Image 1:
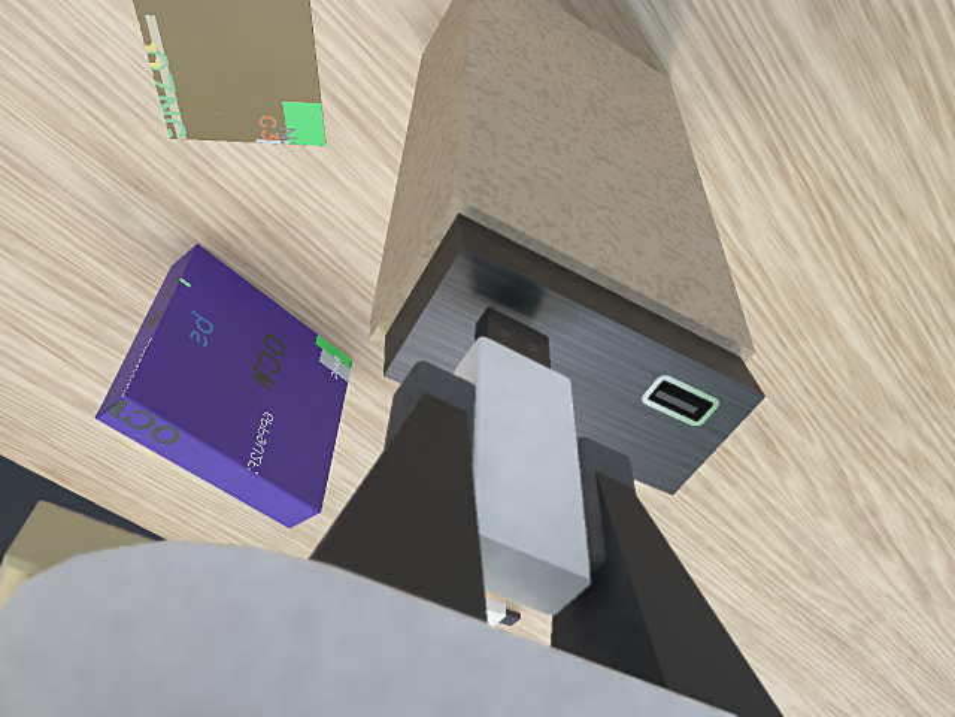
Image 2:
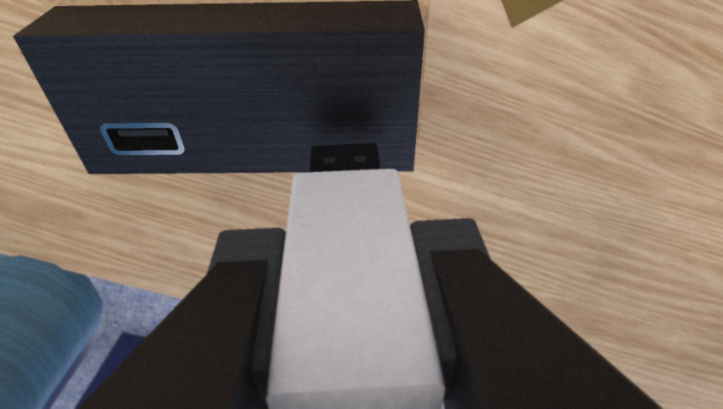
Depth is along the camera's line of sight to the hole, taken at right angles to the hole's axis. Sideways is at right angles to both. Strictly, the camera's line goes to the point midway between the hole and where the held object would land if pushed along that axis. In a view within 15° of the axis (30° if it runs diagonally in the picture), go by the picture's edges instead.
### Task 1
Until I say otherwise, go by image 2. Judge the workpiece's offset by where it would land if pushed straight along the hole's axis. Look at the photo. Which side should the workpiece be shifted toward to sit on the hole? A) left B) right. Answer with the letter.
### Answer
A
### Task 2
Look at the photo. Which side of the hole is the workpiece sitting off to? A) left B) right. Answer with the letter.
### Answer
B
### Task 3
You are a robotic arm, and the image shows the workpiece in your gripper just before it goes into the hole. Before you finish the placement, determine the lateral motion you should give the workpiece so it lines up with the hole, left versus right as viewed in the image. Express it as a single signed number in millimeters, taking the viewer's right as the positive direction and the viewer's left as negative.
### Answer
-35.5 mm
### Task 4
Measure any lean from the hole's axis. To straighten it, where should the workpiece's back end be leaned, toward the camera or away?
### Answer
It should be leaned away from the camera.
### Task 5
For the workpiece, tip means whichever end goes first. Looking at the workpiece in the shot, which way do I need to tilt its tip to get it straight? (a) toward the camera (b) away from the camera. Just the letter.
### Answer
a
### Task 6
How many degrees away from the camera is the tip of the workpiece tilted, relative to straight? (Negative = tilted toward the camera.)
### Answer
7°
